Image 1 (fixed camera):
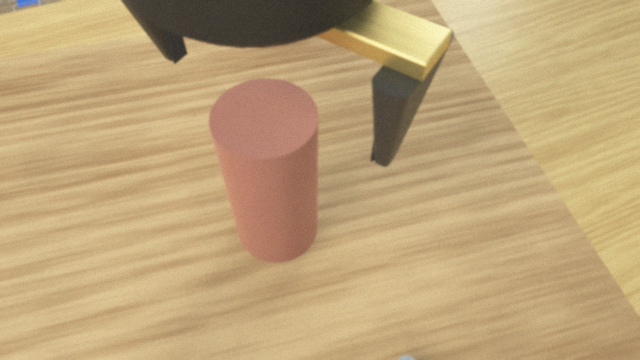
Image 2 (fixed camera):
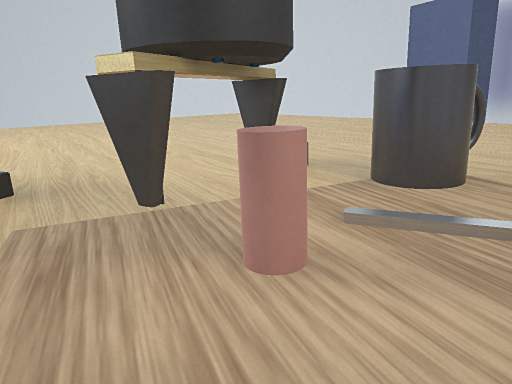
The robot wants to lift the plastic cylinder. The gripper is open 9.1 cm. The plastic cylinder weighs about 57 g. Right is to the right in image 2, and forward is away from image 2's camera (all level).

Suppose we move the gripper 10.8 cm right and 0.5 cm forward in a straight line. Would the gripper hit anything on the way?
No.
